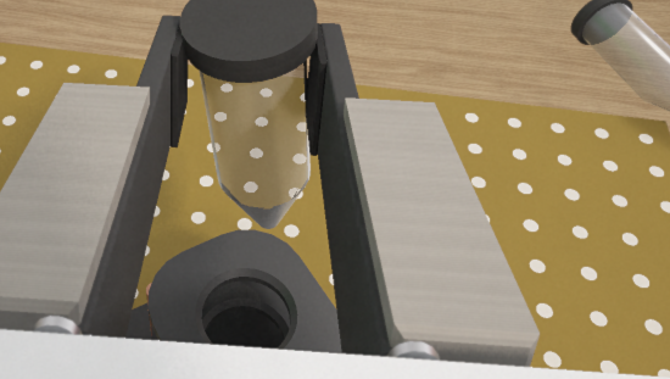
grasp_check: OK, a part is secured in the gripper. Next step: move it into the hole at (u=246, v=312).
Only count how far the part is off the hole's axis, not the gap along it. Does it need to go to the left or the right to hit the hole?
left

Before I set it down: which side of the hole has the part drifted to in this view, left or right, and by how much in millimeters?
Right, 4 millimeters

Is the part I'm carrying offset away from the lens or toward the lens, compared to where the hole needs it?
It's offset away from the lens.

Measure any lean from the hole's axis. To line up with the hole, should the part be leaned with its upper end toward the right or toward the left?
Its upper end should be leaned toward the right.

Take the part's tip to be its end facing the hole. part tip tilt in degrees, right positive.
7

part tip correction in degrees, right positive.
-7
